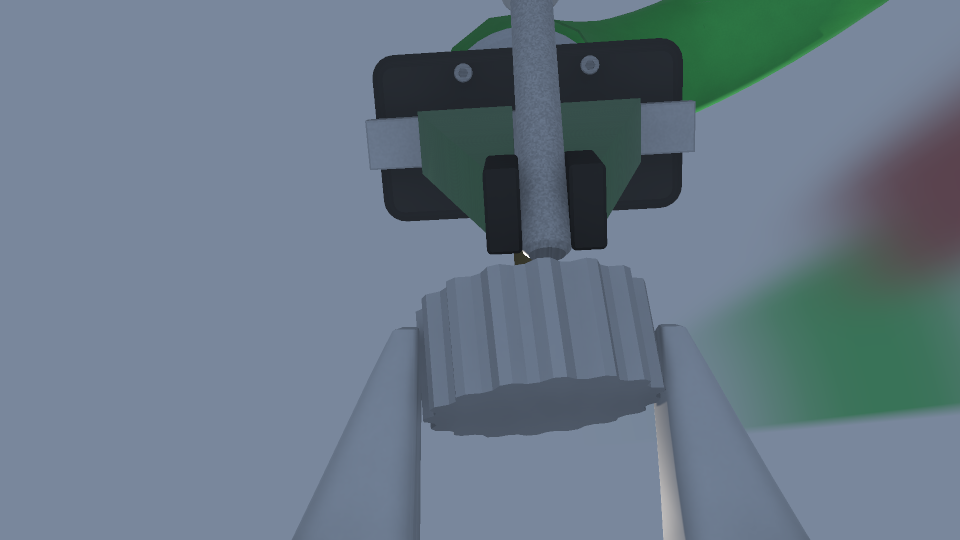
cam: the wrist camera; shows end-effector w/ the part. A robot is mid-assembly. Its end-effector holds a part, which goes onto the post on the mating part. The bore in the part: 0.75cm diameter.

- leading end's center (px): (530, 304)
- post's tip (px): (547, 254)
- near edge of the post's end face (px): (547, 247)
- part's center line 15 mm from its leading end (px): (543, 405)
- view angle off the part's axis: 70 degrees
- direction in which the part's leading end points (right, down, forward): [-0.10, -0.91, 0.39]
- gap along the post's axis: 7.0 mm
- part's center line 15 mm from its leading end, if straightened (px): (535, 405)
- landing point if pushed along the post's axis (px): (528, 261)
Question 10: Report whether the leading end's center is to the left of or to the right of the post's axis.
left
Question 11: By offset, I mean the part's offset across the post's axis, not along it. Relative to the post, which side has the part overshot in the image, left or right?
Left
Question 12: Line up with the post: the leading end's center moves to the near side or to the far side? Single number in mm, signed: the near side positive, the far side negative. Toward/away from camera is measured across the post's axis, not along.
1.9
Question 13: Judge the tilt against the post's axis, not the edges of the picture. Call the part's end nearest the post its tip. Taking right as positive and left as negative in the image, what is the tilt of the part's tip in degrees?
-4°
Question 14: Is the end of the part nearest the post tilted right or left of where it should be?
left
